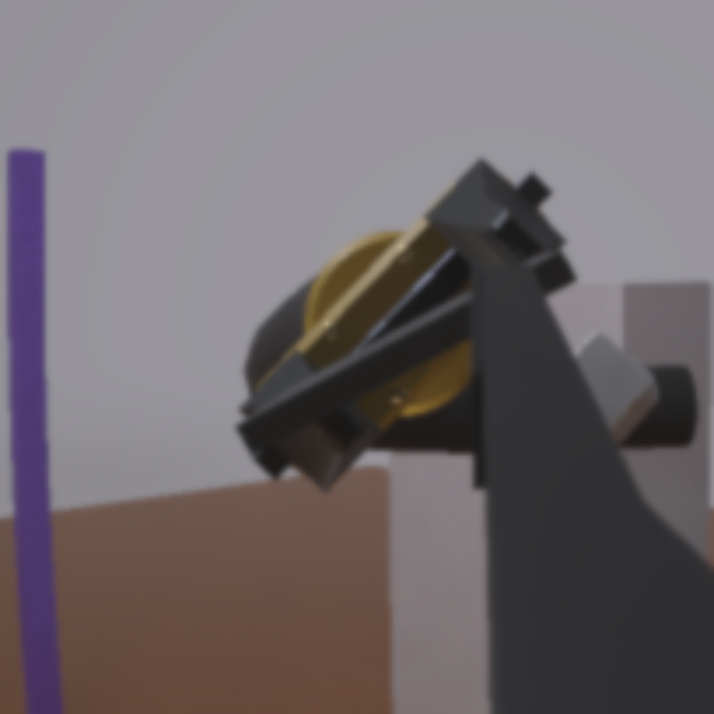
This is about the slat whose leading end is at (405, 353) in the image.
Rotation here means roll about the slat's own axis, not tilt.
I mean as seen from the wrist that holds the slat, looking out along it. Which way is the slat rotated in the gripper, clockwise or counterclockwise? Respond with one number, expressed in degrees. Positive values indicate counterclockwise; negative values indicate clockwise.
17.8
